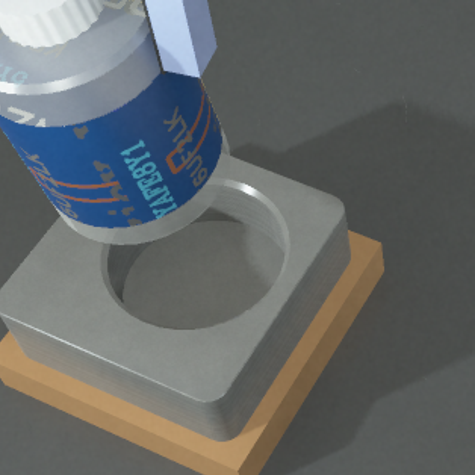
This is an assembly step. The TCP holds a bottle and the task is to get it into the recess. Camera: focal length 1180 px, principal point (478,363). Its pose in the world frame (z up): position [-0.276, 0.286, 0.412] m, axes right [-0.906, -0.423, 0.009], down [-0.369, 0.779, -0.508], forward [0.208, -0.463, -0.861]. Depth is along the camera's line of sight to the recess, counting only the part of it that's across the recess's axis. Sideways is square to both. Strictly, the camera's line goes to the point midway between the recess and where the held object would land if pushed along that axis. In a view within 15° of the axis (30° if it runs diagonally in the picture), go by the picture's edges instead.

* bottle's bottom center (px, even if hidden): (143,173)
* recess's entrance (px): (195,250)
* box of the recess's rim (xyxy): [106, 181, 283, 325]
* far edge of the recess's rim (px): (172,186)
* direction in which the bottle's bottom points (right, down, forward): [0.09, 0.48, 0.88]
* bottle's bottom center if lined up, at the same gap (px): (172,181)
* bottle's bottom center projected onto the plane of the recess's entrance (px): (168,243)
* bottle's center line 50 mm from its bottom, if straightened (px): (105,69)
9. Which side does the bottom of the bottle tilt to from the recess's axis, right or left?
right
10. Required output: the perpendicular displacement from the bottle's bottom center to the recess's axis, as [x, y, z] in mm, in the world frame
[-11.1, -1.4, 0.0]
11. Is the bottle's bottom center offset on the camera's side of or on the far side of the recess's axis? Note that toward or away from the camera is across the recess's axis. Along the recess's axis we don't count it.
far side
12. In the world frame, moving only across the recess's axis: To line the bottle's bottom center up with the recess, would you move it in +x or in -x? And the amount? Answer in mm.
-x, 11.1 mm
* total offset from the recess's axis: 11.2 mm
